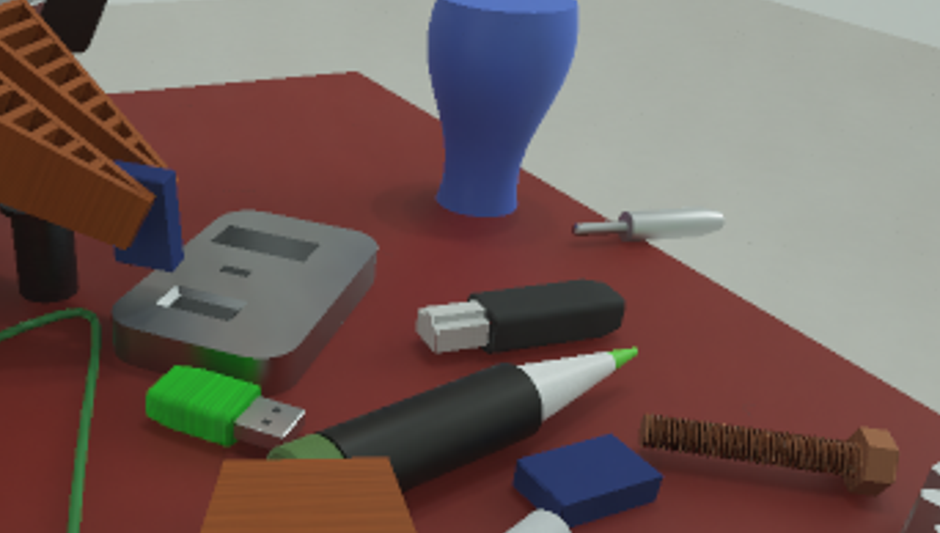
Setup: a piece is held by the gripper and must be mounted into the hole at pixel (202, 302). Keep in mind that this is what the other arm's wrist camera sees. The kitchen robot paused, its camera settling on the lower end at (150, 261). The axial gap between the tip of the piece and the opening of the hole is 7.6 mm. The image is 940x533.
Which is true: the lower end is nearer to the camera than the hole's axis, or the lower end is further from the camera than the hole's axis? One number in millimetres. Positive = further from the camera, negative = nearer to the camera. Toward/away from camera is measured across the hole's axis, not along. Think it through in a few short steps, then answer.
Lower end at (150, 261), hole at (202, 302)
Gap along the axis ≈ 7.6 mm
Pushed straight in, it lands at (151, 287)
Its miss has a component of 15.8 px further from the camera
Scale that way ≈ 1.83 px/mm
Offset = 15.8 / 1.83 = 8.6 mm
So: 8.6

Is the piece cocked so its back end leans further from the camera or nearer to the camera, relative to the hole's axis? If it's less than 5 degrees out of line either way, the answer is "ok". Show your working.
If it were straight, the piece would be seen about 64° from end-on
It's seen about 57° from end-on
Its back end leans 64 - 57 = 7° nearer to the camera, so its lower end points further from the camera
So: Nearer

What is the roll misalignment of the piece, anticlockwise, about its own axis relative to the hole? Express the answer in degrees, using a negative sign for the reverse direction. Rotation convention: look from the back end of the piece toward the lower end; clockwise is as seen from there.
3

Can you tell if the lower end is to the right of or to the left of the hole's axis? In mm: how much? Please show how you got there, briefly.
Lower end at (150, 261), hole at (202, 302)
Gap along the axis ≈ 7.6 mm
Pushed straight in, it lands at (151, 287)
Its miss has a component of 51.0 px to the left
Scale that way ≈ 3.9 px/mm
Offset = 51.0 / 3.9 = 13.1 mm
So: 13.1 mm left

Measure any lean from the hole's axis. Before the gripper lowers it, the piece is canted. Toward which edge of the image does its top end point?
Left

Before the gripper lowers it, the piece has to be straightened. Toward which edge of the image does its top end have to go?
Right

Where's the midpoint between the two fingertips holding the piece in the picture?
(152, 214)

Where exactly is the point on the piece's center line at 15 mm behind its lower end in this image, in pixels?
(143, 210)

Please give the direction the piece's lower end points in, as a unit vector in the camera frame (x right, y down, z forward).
[0.02, 0.76, 0.65]

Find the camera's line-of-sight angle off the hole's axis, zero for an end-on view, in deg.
62

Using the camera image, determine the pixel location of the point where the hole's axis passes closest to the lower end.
(202, 275)
